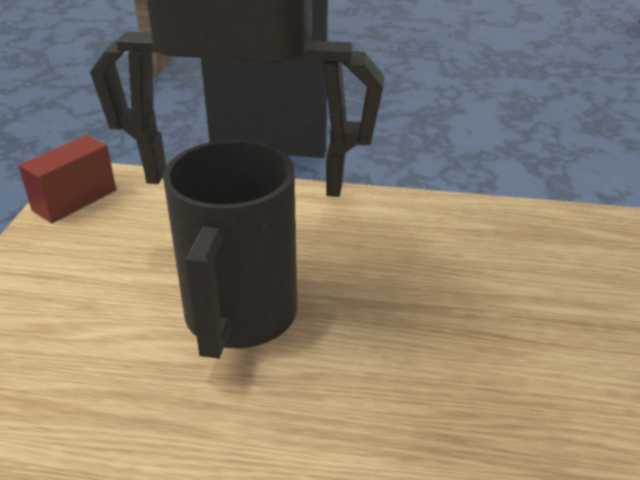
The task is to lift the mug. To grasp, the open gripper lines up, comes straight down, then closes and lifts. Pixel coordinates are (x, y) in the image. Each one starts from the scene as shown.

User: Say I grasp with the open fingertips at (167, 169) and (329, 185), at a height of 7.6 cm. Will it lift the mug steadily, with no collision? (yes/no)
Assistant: no

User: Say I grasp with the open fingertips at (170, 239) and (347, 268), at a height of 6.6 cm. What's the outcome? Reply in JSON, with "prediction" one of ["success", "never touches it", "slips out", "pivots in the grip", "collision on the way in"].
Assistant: {"prediction": "collision on the way in"}

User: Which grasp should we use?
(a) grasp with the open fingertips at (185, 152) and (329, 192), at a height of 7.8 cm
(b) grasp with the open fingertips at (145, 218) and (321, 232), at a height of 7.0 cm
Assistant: (b)
